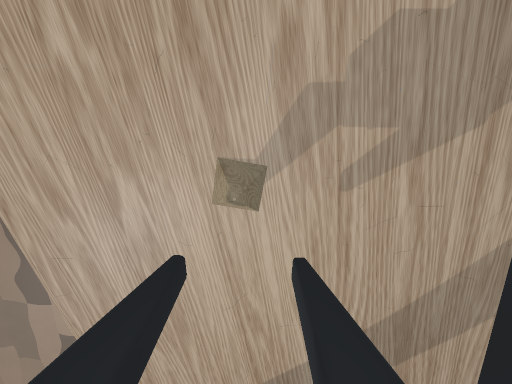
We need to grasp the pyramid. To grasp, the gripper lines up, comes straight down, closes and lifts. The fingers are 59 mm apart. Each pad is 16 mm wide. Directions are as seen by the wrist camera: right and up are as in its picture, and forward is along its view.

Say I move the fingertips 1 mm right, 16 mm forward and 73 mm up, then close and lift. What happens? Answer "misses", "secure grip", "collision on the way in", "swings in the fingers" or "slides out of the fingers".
misses

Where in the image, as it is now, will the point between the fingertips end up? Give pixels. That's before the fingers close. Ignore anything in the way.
(242, 143)
